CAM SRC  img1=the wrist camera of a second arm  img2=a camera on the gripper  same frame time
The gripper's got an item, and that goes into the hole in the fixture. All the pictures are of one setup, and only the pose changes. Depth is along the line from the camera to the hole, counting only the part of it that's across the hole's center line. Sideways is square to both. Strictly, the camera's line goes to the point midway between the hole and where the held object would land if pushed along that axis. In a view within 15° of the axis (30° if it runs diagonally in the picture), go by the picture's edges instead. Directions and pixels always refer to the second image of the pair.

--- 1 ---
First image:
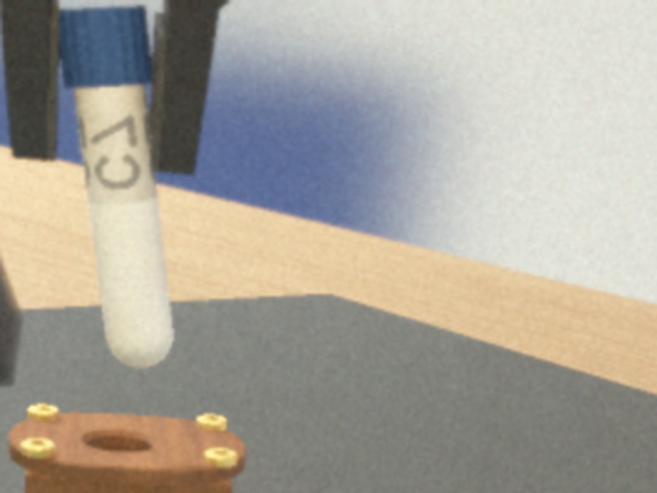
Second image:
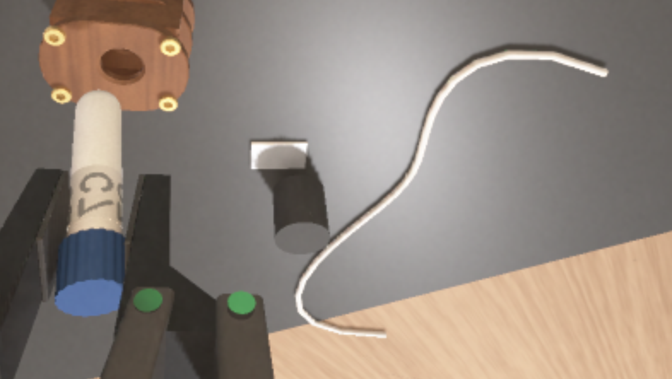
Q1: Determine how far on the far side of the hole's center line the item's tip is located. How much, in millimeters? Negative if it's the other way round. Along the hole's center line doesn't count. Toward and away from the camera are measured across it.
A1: 0

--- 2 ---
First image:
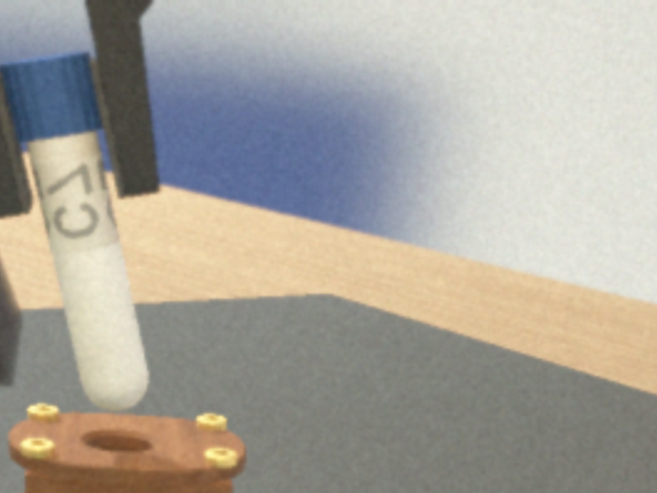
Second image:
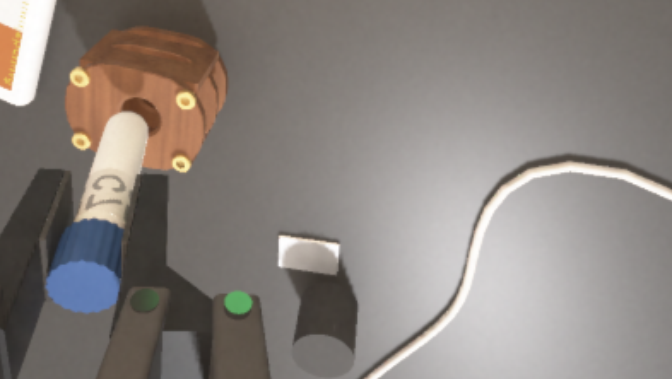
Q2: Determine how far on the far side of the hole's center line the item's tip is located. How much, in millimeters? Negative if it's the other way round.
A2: -2

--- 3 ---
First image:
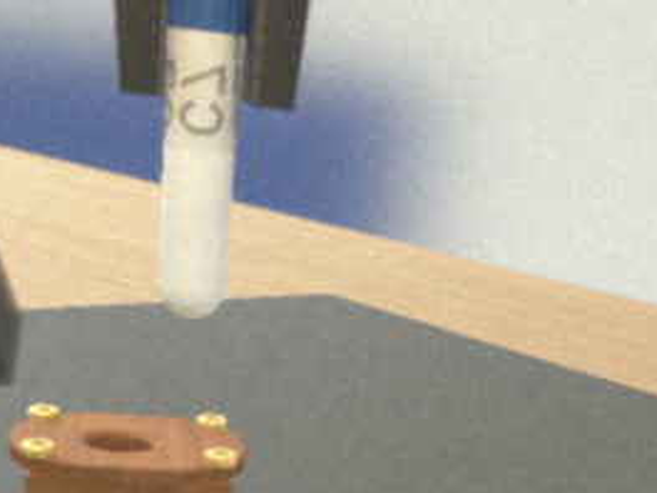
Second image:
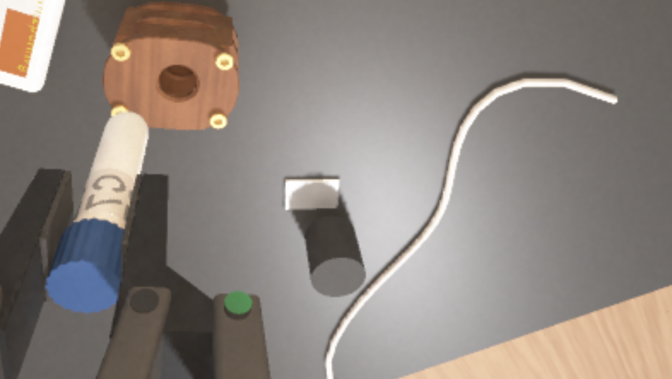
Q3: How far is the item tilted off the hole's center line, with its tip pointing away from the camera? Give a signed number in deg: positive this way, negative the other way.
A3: 0.0

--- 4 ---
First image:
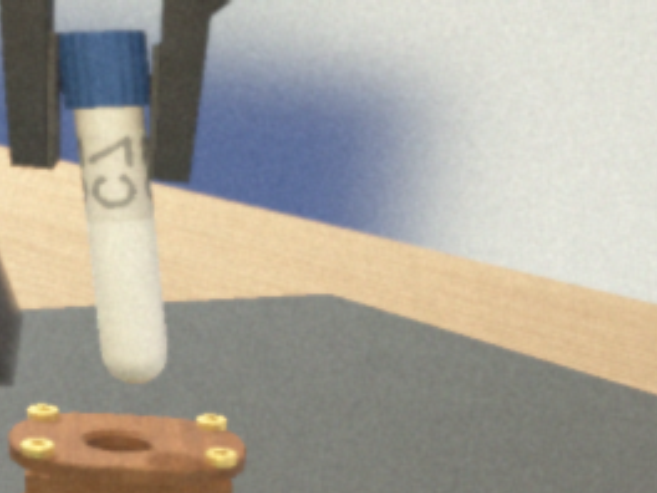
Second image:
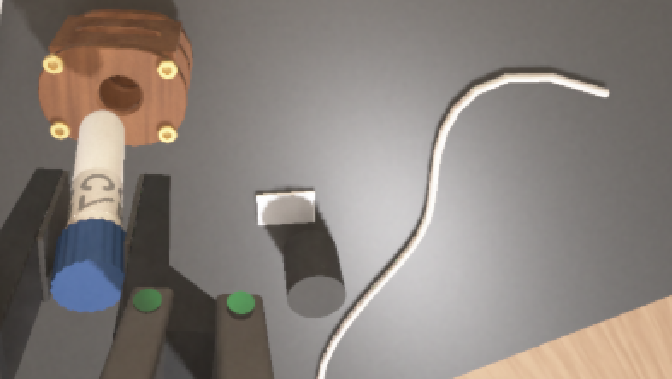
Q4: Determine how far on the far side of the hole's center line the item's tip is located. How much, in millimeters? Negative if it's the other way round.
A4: +3

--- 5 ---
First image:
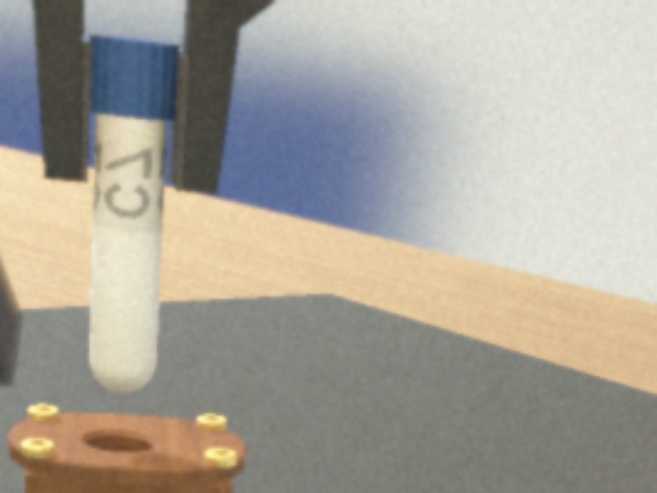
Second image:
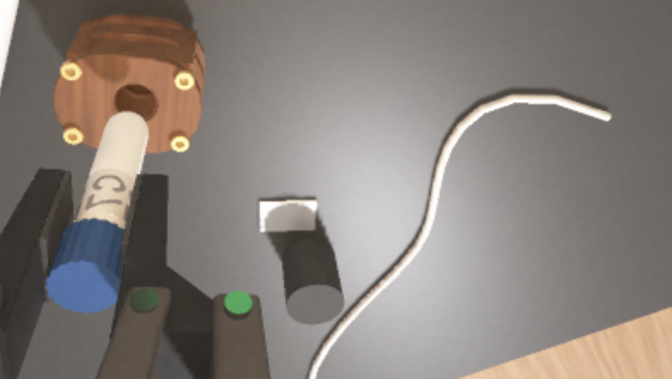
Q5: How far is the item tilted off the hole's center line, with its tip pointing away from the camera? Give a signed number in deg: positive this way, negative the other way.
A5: 0.0
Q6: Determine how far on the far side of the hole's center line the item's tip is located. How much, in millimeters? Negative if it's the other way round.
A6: 0

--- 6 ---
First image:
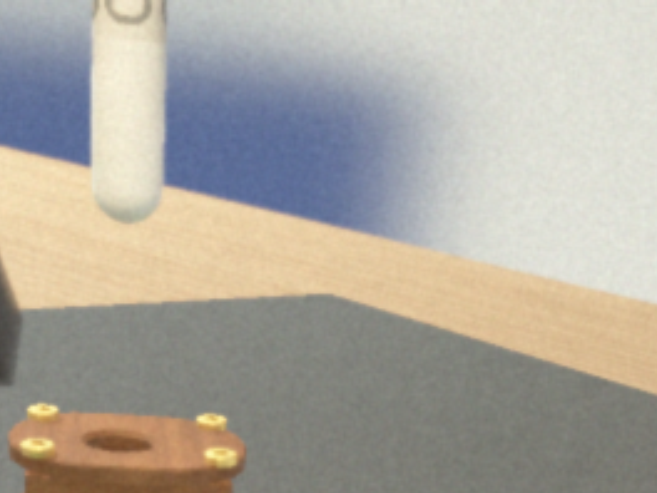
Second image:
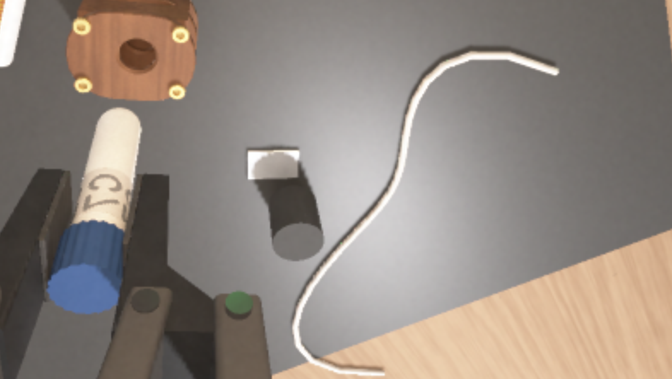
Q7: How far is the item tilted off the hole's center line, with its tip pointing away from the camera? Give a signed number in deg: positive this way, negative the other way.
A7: -0.7
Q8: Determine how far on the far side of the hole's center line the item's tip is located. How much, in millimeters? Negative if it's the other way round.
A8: -2
